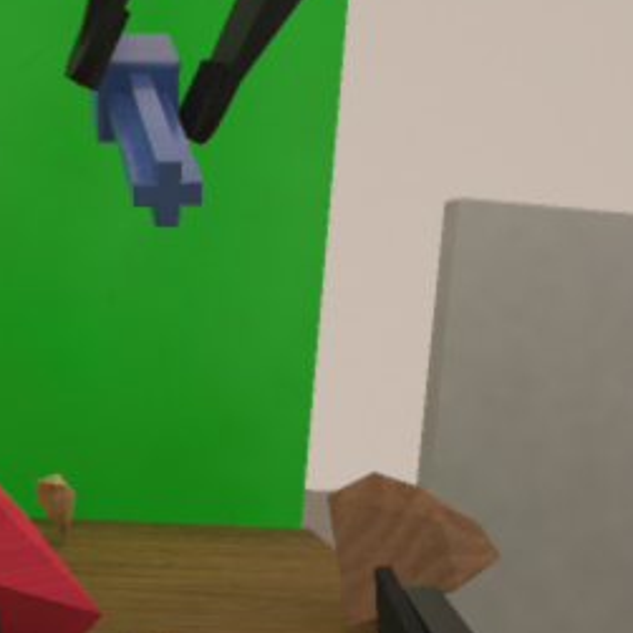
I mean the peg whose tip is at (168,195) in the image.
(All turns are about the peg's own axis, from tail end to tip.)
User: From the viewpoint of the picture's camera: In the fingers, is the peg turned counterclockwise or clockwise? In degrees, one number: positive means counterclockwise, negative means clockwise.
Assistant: 27.6
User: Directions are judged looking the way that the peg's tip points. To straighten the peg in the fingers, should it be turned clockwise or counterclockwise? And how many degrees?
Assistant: counterclockwise, 27.6°
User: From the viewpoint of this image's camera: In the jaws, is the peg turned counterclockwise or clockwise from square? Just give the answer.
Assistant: counterclockwise
